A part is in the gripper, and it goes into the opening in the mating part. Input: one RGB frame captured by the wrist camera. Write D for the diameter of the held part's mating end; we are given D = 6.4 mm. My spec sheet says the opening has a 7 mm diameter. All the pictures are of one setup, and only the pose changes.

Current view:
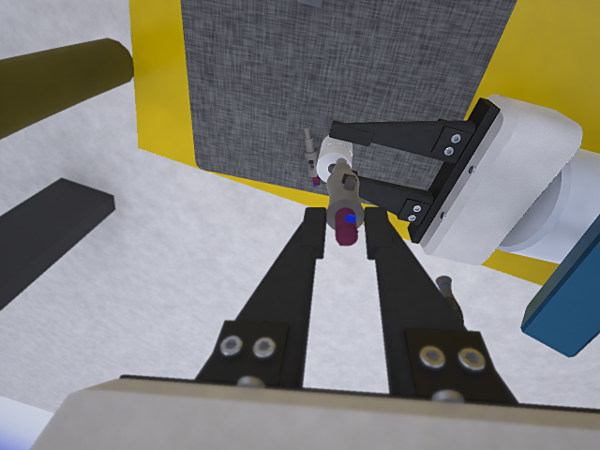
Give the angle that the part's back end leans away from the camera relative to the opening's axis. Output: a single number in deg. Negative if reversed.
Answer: -5
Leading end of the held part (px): (341, 163)
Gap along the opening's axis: 0.6 mm

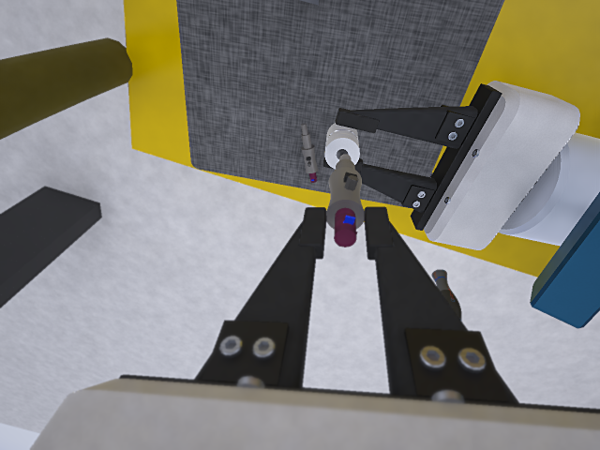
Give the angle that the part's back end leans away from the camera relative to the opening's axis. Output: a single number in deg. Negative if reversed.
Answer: -1
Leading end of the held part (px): (345, 159)
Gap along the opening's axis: 8.5 mm

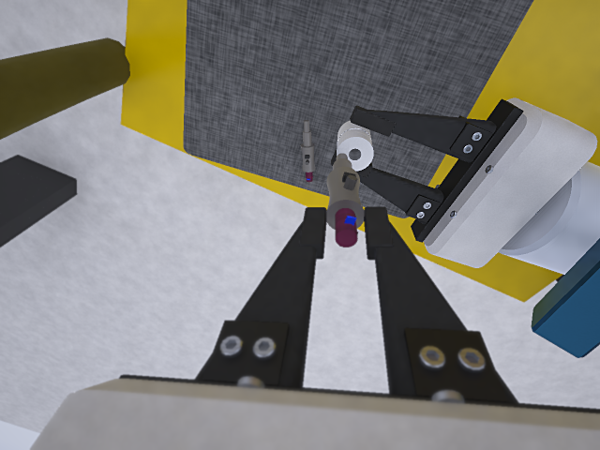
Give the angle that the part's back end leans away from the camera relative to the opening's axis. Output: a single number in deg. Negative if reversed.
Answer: 1
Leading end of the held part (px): (341, 158)
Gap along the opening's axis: 0.3 mm

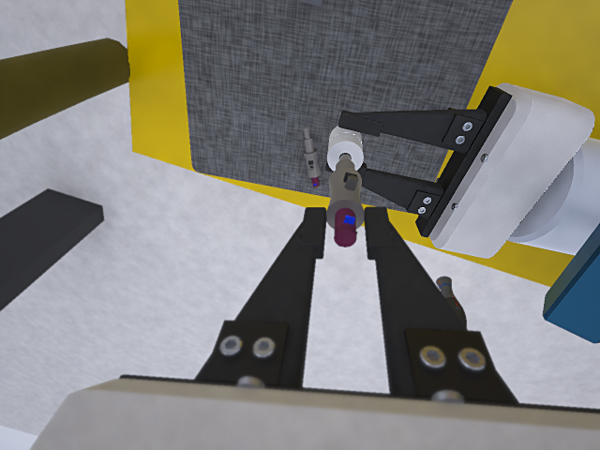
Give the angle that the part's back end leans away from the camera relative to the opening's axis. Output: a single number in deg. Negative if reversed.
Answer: 0
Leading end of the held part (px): (345, 159)
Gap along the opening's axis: 0.9 mm

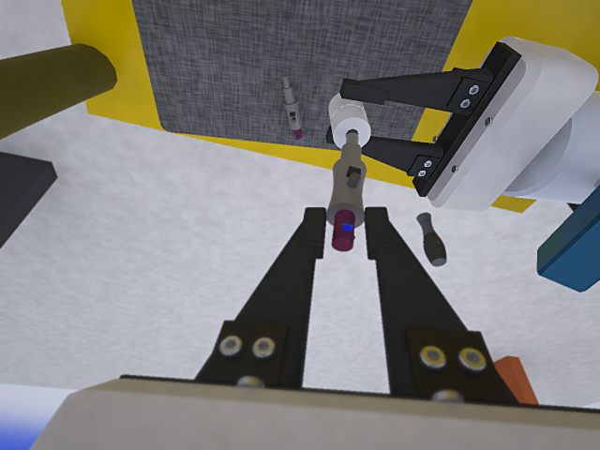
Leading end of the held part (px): (352, 137)
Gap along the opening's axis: 2.7 mm

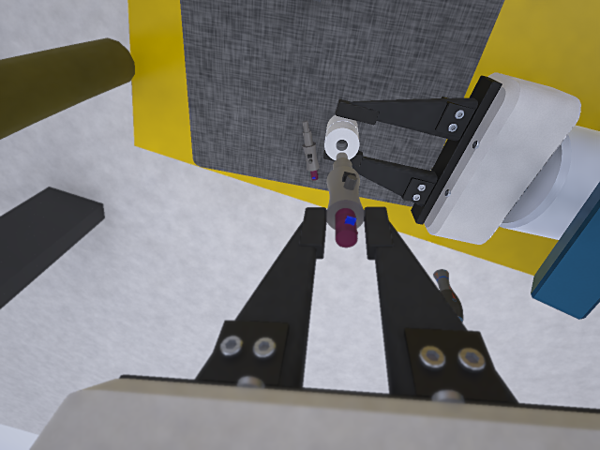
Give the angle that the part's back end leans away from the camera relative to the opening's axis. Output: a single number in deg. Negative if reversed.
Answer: 1
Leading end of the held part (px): (341, 157)
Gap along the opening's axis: 11.6 mm

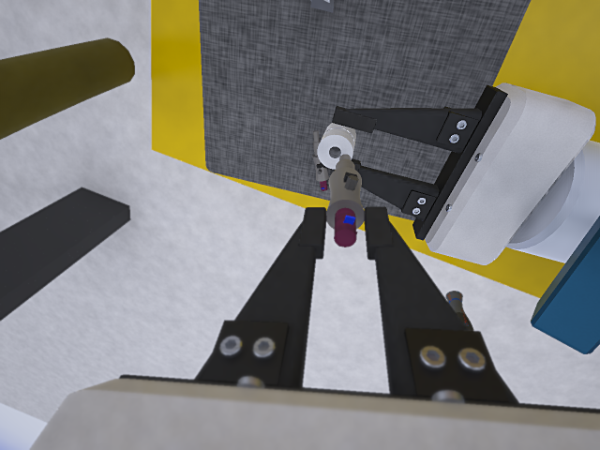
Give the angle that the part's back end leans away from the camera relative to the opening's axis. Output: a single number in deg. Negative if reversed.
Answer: 1
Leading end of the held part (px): (345, 159)
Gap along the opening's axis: 2.6 mm

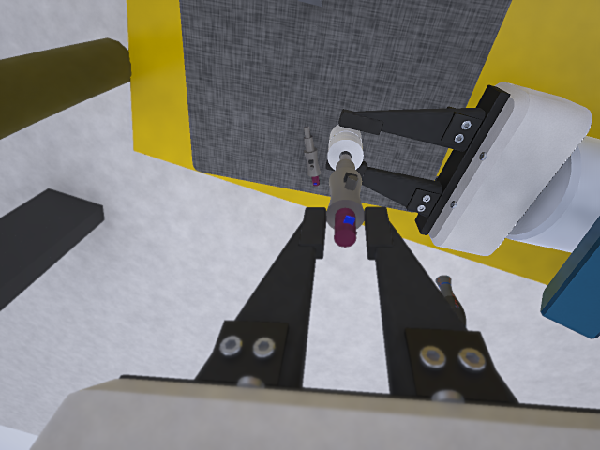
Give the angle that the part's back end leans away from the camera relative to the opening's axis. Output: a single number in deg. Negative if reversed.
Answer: 0
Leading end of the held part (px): (345, 159)
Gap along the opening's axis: 3.3 mm
